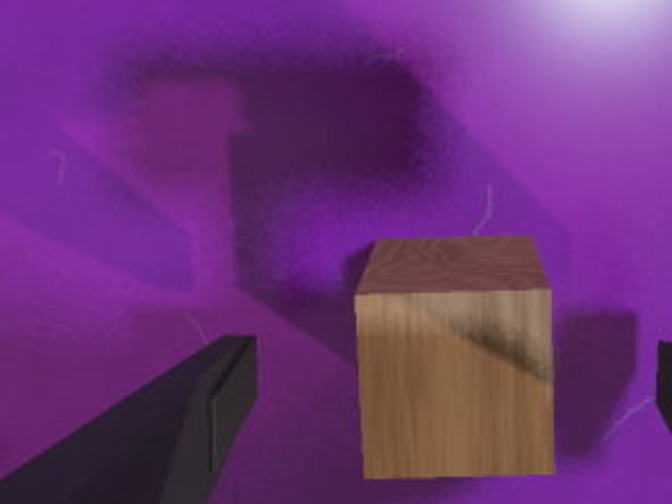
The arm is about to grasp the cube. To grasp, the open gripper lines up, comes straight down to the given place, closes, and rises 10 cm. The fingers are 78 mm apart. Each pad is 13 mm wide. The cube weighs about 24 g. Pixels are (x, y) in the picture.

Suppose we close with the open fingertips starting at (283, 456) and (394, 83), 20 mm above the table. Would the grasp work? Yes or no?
No
